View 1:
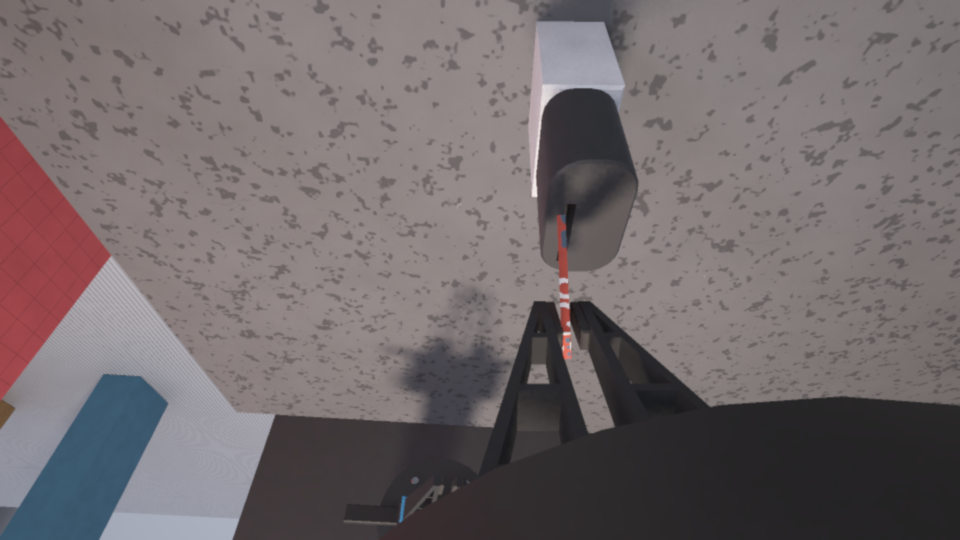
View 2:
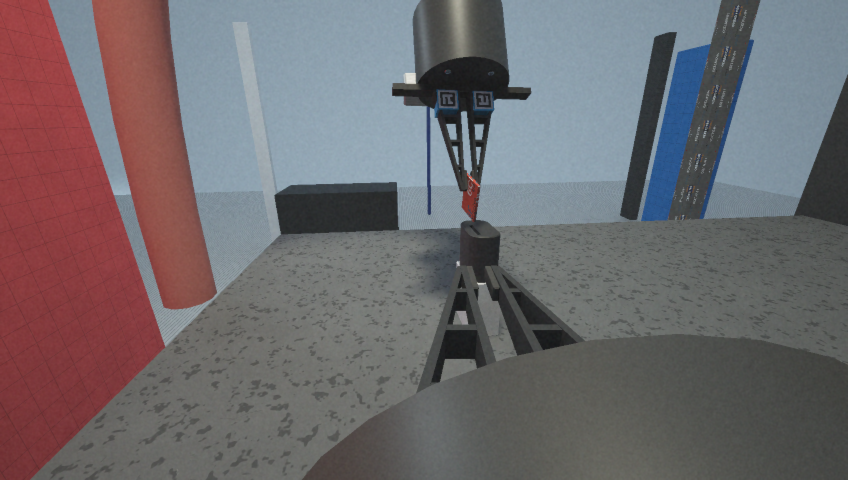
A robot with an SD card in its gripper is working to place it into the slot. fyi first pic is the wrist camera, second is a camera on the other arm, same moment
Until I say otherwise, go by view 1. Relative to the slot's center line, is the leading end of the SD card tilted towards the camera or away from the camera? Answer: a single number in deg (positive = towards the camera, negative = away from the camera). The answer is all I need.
+16
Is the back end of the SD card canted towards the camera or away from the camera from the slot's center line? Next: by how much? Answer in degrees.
Away, 16 degrees
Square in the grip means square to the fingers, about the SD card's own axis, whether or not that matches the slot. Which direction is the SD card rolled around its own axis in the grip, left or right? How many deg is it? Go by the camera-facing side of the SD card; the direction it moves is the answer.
Left, 10 degrees
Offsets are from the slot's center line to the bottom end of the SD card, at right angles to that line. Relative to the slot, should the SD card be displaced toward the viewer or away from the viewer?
Away from the viewer
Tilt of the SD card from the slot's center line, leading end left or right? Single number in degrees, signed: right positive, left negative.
+4
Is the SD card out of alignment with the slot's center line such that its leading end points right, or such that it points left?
Right
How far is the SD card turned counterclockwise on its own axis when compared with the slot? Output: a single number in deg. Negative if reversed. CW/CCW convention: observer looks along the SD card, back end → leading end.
+10
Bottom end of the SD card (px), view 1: (562, 236)
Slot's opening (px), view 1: (565, 234)
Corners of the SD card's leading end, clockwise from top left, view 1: (556, 214), (565, 214), (567, 254), (560, 255)
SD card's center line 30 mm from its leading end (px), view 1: (566, 340)
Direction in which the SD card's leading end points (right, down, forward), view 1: [0.03, -0.91, 0.42]
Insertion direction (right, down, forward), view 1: [0.03, -0.75, 0.66]
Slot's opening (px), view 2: (474, 229)
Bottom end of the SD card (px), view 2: (468, 214)
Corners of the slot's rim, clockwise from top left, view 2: (468, 225), (472, 225), (481, 234), (477, 234)
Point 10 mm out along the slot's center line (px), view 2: (475, 218)
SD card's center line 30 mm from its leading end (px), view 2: (472, 181)
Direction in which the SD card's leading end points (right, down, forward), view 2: [-0.02, 0.81, 0.59]
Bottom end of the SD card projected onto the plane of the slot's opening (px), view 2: (468, 226)
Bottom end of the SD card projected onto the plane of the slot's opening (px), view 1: (559, 211)
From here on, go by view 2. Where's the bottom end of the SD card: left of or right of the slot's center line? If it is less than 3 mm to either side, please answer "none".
Left
